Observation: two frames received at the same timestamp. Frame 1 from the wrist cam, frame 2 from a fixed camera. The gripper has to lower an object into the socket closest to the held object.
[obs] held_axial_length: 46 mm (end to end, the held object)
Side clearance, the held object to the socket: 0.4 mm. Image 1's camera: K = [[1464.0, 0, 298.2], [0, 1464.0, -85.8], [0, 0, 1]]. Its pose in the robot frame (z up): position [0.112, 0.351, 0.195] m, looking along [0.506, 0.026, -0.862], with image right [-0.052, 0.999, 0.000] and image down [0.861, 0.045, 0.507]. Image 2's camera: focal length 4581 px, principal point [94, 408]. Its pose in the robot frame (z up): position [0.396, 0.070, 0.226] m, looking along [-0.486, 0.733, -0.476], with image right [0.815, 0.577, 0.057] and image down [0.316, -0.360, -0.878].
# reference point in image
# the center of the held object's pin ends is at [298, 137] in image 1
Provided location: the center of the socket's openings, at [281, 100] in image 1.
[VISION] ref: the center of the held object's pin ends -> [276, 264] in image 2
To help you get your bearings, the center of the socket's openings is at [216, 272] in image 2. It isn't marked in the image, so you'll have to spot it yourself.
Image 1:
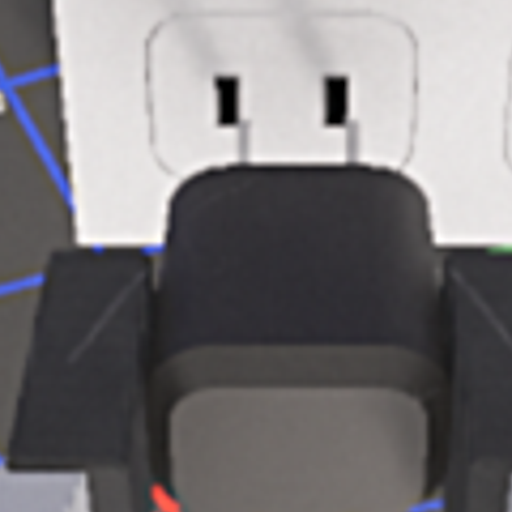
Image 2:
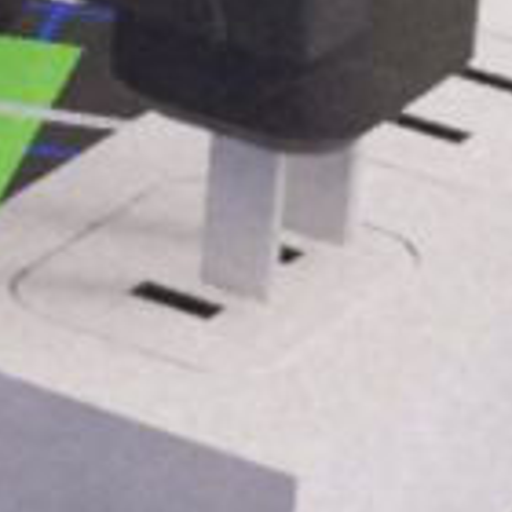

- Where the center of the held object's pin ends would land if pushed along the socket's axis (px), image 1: [298, 130]
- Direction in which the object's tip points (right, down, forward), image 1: [0.00, -0.51, 0.86]
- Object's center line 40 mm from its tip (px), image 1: [298, 405]
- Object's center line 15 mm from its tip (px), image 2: [290, 97]
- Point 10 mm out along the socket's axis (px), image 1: [281, 155]
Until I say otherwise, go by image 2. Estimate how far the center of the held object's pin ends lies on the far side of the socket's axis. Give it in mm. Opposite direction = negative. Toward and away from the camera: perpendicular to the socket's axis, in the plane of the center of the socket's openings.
-0.4
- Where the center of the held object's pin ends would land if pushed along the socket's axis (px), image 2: [275, 279]
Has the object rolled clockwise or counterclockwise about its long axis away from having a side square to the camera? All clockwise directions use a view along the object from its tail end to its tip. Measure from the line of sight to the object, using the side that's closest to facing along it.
Clockwise
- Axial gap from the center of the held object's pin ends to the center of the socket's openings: 1.3 mm
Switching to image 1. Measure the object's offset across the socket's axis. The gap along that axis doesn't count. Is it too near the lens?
No
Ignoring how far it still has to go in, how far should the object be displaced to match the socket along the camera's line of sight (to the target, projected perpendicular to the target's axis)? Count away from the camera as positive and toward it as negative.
-4.4 mm
